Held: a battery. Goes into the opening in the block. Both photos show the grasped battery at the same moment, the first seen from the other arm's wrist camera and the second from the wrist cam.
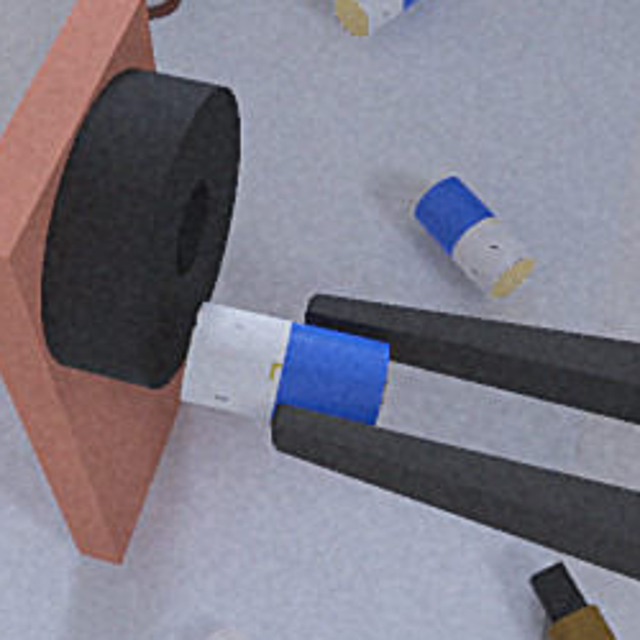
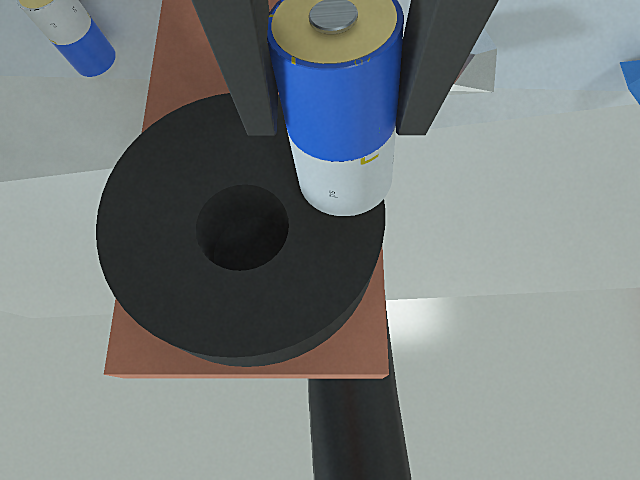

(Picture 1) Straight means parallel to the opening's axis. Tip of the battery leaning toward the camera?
Yes
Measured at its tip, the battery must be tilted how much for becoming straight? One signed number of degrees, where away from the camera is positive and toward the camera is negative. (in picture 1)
+9.3°
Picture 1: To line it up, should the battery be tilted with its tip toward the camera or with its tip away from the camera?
Tilt it 9.3° with its tip away from the camera.
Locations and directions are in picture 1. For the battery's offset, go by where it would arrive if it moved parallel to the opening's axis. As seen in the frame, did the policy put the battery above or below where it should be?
Below
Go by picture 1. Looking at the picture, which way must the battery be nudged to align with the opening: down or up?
Up
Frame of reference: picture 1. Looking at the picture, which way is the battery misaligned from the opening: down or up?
Down
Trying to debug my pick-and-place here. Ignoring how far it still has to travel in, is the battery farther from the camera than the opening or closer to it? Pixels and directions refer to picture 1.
Closer
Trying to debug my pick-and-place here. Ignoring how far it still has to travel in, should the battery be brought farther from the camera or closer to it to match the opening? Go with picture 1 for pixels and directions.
Farther
